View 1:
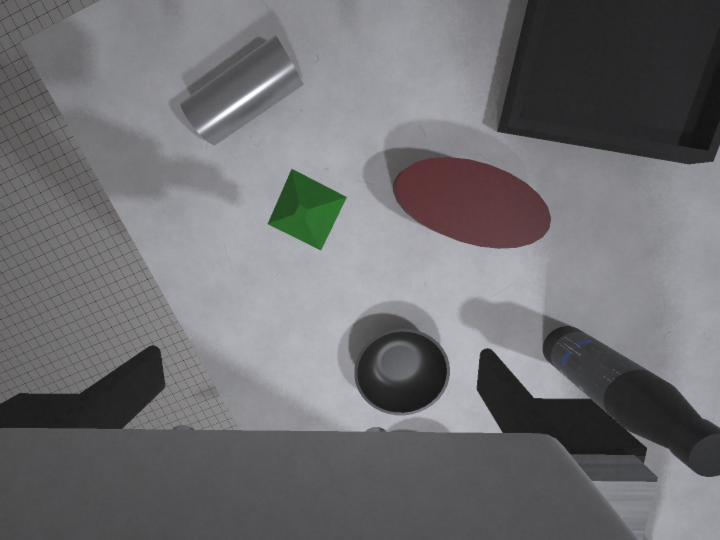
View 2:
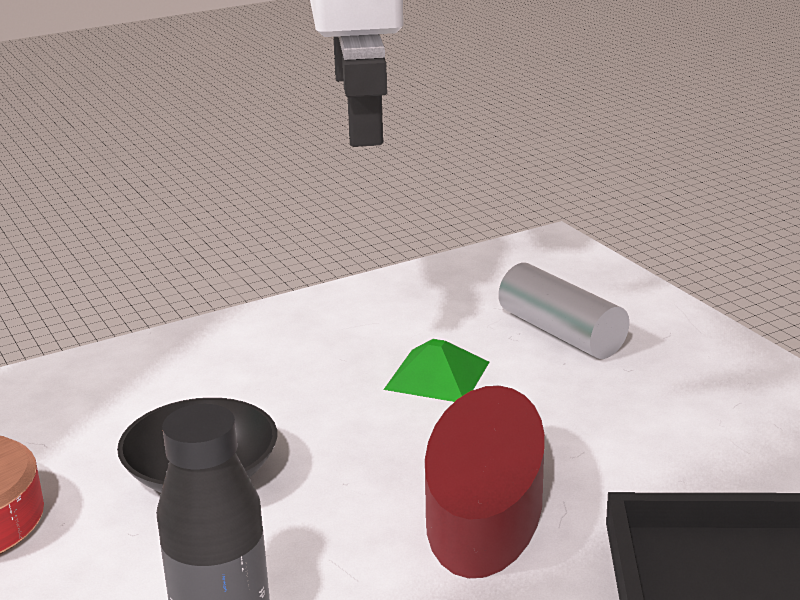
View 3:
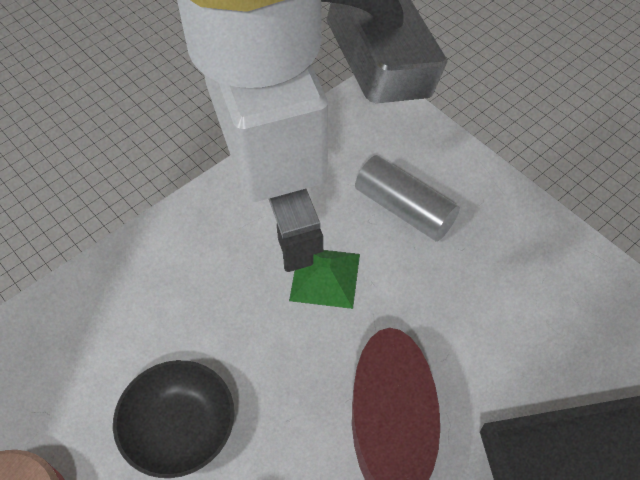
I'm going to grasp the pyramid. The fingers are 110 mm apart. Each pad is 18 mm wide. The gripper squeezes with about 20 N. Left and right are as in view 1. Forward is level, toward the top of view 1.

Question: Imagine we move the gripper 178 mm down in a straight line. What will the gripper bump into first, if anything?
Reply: Nothing
